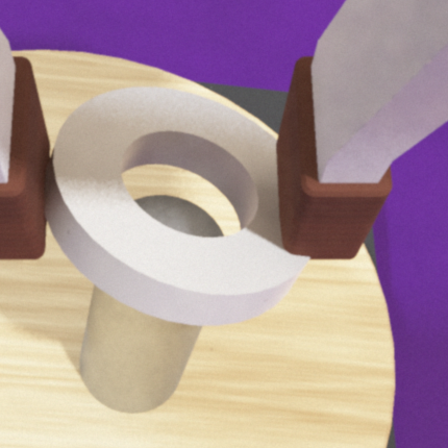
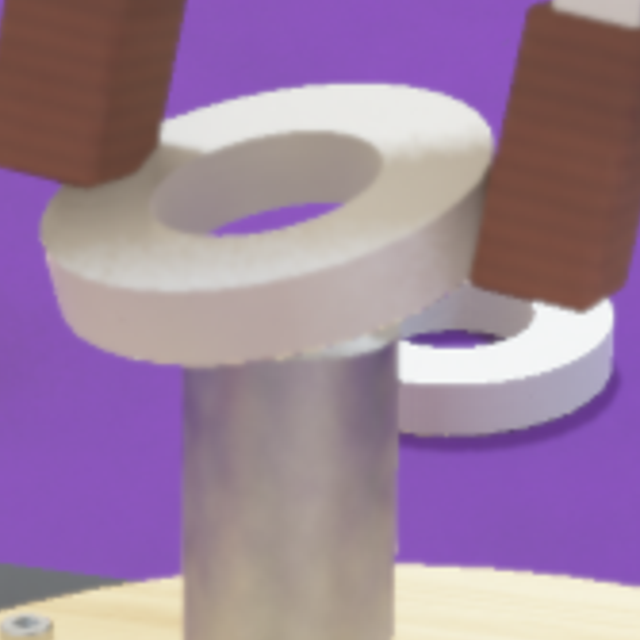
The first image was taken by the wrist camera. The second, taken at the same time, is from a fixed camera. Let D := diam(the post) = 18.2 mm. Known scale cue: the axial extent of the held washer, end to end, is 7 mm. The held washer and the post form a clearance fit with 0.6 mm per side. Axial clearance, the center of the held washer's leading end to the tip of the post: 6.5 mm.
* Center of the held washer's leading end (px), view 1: (174, 215)
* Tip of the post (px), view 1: (165, 248)
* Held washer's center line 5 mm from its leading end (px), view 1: (186, 190)
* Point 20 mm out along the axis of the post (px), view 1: (189, 171)
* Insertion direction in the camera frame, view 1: [-0.15, 0.54, 0.83]
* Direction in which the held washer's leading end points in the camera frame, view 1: [-0.30, 0.67, 0.67]
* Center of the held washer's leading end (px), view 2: (283, 255)
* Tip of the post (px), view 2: (292, 325)
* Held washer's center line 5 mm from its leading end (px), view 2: (271, 201)
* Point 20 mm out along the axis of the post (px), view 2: (294, 91)
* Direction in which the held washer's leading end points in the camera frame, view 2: [0.16, 0.85, 0.50]
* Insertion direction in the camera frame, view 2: [-0.04, 0.93, 0.36]
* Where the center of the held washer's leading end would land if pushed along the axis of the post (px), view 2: (283, 330)
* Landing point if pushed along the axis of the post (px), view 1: (167, 238)
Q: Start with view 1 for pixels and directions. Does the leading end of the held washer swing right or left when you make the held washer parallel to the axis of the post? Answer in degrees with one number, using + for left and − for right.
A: -6
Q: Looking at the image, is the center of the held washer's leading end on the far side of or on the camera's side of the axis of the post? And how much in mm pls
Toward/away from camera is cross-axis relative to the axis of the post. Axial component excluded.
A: 2 mm to the far side
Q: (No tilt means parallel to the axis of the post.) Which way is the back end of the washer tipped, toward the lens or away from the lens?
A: Away from the lens
